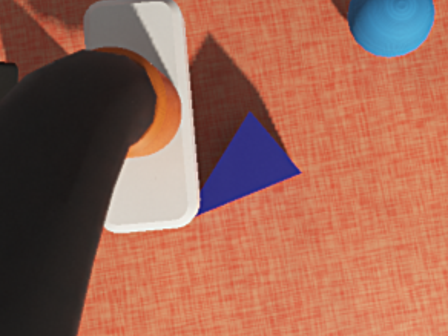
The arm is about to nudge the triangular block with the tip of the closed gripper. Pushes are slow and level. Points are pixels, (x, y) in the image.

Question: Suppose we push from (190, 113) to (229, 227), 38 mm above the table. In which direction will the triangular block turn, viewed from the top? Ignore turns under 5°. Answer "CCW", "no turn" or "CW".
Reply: CCW
